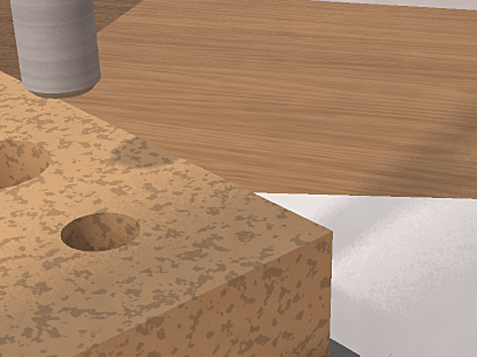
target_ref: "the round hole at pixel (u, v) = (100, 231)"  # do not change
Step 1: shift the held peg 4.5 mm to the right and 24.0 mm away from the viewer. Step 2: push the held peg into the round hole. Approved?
Not yet. That move goes the wrong way. Move the held peg 4.5 mm to the right and 24.0 mm toward the viewer. Then slide it straight in.
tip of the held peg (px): [62, 88]
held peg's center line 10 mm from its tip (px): [57, 46]
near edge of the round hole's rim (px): [103, 251]
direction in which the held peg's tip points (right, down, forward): [0.05, 0.83, 0.55]
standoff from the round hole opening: 26.4 mm
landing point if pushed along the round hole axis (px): [76, 188]
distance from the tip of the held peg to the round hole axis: 24.4 mm
